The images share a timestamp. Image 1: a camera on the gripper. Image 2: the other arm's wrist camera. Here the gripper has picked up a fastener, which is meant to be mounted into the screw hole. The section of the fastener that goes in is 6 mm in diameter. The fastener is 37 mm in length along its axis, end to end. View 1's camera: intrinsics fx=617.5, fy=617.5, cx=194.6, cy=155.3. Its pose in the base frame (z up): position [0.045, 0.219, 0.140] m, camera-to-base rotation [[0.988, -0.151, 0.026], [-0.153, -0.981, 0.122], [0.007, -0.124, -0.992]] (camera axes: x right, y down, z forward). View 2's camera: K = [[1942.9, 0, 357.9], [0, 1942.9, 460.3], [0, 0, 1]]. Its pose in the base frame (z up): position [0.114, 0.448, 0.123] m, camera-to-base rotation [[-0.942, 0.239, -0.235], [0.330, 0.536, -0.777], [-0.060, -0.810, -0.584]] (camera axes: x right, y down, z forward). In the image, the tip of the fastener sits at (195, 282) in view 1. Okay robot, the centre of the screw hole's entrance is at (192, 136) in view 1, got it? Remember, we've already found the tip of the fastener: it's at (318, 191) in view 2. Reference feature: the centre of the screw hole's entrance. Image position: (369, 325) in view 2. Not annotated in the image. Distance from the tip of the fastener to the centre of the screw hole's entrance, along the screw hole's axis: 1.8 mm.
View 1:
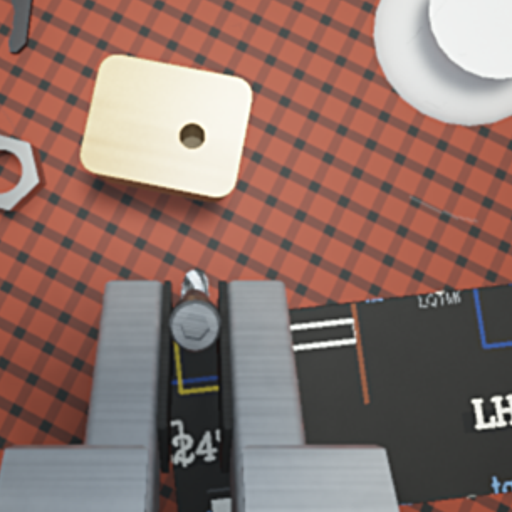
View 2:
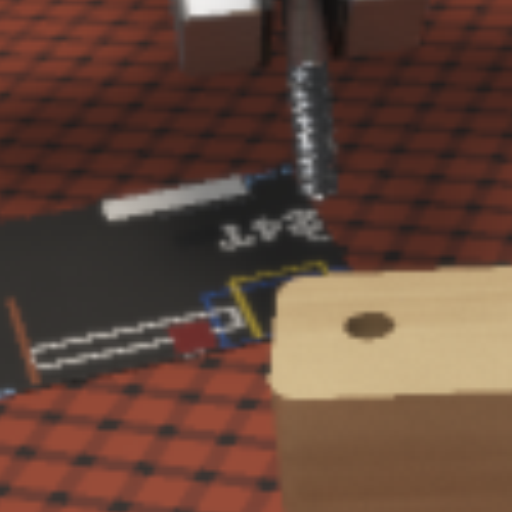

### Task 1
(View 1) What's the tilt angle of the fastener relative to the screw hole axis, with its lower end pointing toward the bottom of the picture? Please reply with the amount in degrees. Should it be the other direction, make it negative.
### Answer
-7
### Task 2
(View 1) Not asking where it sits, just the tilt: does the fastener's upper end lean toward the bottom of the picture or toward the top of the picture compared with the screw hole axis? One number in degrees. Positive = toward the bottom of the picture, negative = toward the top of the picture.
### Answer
7
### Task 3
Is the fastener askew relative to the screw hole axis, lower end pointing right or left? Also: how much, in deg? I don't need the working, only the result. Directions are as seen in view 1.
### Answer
0°
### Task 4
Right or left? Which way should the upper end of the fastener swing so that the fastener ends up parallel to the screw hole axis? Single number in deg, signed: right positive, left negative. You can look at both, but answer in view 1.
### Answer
0
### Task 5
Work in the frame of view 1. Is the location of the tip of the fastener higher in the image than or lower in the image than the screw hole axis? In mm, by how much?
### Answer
35.4 mm lower
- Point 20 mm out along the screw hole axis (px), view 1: (192, 121)
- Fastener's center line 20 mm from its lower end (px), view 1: (195, 303)
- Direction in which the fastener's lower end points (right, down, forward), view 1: [0.00, -0.01, 1.00]
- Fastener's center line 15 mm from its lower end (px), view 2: (309, 90)
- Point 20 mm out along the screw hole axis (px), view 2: (360, 189)
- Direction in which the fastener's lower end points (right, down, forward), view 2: [0.08, 0.88, 0.47]
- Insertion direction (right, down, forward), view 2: [0.06, 0.81, 0.58]
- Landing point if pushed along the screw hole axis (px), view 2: (319, 202)
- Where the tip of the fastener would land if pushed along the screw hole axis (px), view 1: (194, 282)
